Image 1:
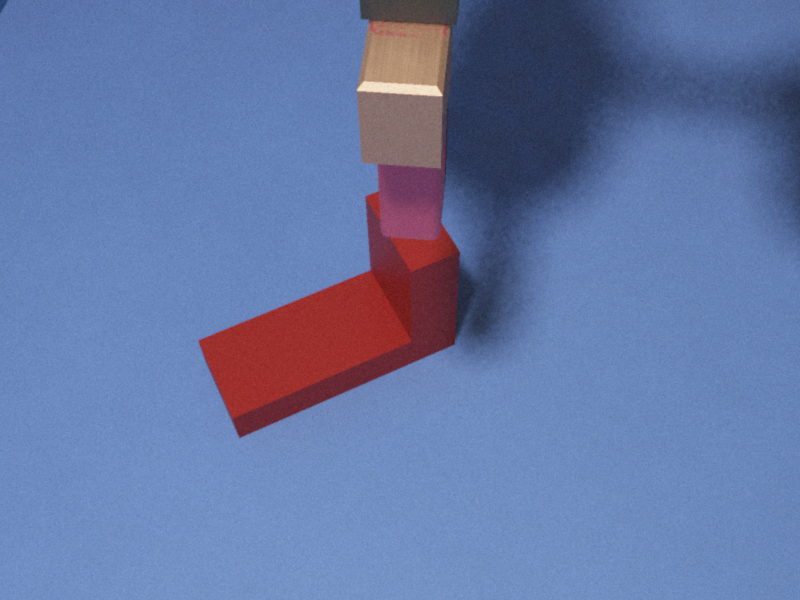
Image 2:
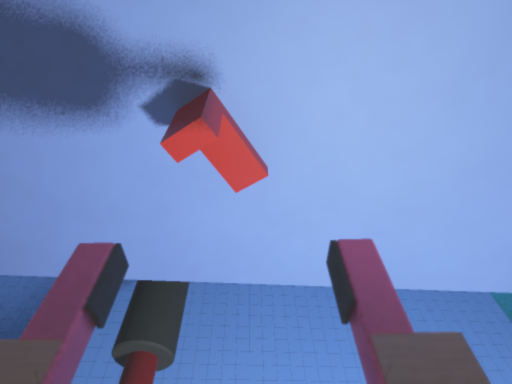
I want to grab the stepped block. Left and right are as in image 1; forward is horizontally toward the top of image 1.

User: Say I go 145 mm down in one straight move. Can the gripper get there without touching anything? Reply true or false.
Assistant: false
